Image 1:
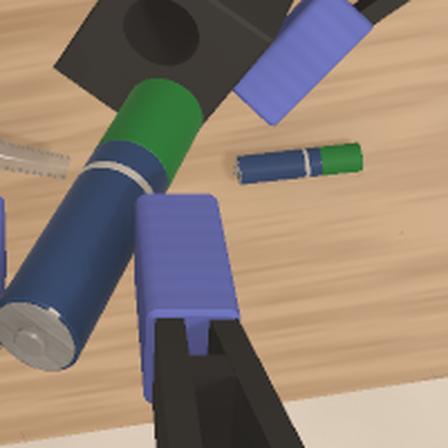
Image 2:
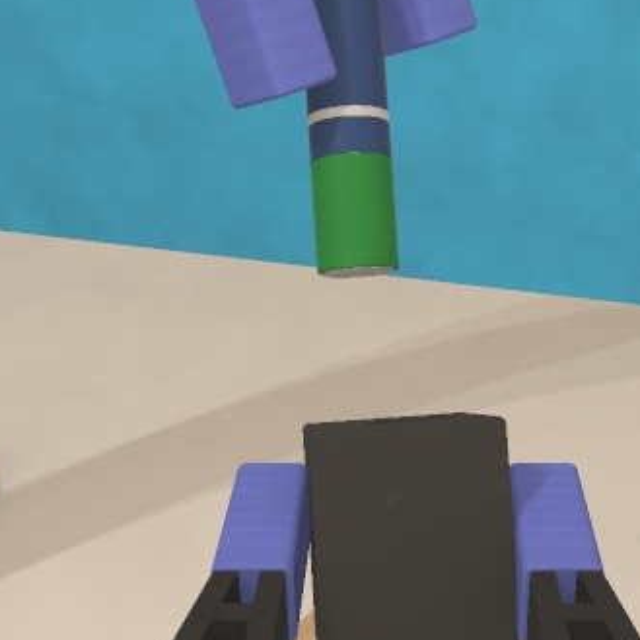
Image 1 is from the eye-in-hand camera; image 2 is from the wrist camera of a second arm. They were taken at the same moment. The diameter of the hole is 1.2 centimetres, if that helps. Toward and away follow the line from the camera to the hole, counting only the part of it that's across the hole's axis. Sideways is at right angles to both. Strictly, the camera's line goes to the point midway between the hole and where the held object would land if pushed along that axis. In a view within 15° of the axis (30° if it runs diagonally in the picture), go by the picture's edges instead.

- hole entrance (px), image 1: (160, 31)
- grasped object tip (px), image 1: (166, 109)
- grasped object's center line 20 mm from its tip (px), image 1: (113, 200)
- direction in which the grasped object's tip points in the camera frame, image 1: [0.41, -0.51, 0.76]
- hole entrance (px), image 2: (411, 420)
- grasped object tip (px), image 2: (358, 273)
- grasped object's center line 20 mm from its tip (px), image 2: (348, 119)
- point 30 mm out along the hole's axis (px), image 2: (395, 194)
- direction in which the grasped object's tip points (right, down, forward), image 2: [0.07, 1.00, -0.06]
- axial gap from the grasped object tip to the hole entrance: 19.3 mm
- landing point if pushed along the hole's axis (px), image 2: (368, 424)
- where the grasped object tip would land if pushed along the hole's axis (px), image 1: (208, 36)

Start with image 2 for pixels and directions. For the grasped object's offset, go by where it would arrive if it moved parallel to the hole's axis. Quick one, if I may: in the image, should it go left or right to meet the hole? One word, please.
right

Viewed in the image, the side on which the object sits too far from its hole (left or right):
Left

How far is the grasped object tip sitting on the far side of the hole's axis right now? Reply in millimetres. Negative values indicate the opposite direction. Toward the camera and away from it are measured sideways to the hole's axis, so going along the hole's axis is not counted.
-4.9
